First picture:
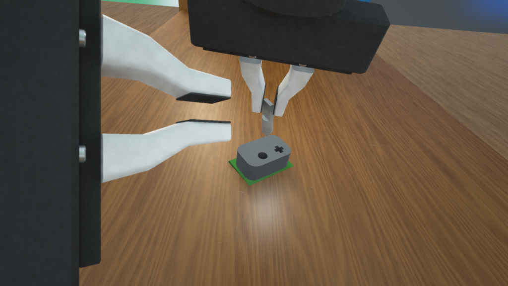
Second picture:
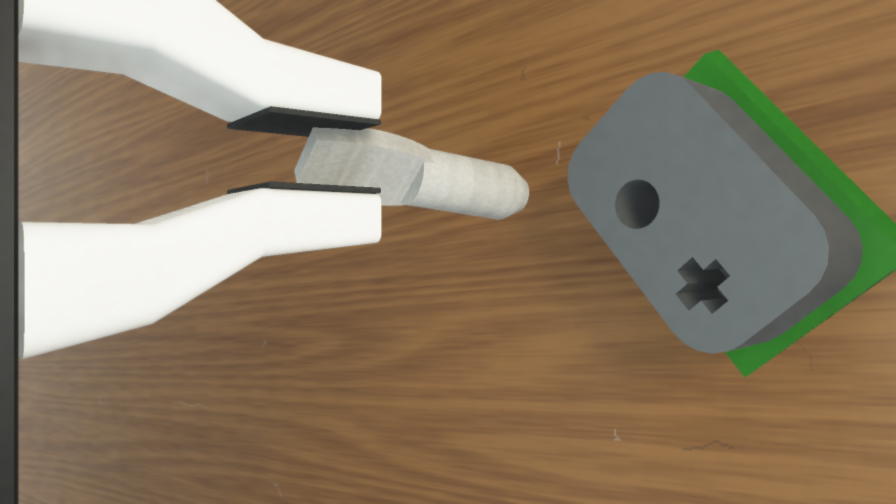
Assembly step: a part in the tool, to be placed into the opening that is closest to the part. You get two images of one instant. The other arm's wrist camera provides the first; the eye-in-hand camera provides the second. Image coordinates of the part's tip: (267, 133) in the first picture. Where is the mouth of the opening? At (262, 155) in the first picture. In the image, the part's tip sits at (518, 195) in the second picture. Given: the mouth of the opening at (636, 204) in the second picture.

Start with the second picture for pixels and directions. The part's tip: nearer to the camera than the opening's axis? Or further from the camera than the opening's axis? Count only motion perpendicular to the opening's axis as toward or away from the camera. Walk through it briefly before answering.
The second picture: tip at (518, 195), opening at (636, 204)
The first picture: tip at (267, 133), opening at (262, 155)
Let g be the gap along the axis, d the offset away from the second picture's camera, and s the offset downward in the second picture
s ≈ 0.2 mm
In the second picture it looks 21.3 mm out along the axis: 0.49 g + 0.87 d = 21.3
In the first picture it looks 22.0 mm out along the axis: 0.74 g - 0.68 d - 0.04 s = 22.0
Solving: g = 34.4 mm, d = 5.1 mm
Answer: further

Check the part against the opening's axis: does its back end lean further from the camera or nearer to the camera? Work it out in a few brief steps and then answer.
If it were straight, the part would be seen about 39° from end-on
It's seen about 54° from end-on
Its back end leans 54 - 39 = 15° further from the camera, so its tip points nearer to the camera
Answer: further

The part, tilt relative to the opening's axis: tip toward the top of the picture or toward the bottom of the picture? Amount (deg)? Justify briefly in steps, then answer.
Tip at (518, 195)
30 mm back along its center line: (372, 168)
If it were straight, that would be at (398, 185)
The difference has a component of 15.4 px toward the top of the picture
At about 6.26 px/mm, that's 15.4 / 6.26 = 2.5 mm
Its back end leans asin(2.5 / 30) = 5° that way, so its tip points toward the bottom of the picture
Answer: down, 5 degrees

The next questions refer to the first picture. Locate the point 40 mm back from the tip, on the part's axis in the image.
(268, 103)

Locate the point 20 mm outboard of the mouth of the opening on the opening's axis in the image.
(265, 141)

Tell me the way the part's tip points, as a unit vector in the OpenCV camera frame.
[0.02, 0.58, 0.81]

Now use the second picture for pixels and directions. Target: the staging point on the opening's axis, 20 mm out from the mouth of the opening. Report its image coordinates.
(584, 199)

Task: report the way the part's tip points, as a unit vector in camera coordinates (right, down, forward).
[0.85, 0.11, 0.51]

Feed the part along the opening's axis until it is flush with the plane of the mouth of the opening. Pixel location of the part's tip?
(616, 203)

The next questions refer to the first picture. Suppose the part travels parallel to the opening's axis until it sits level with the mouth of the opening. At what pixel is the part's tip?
(261, 158)
